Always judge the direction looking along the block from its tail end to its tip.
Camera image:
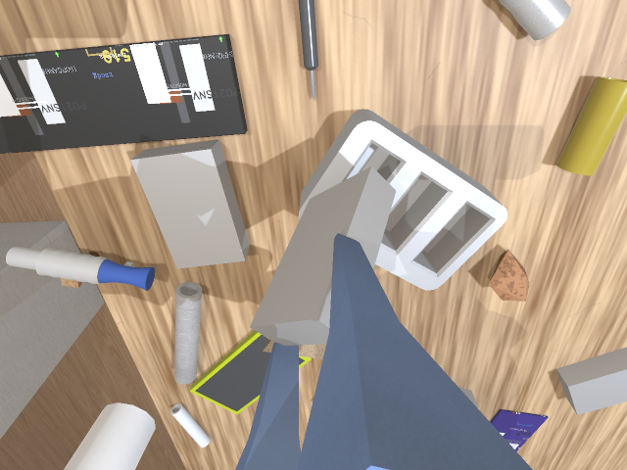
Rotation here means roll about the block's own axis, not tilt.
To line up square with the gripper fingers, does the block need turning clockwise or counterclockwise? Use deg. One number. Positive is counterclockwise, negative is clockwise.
21
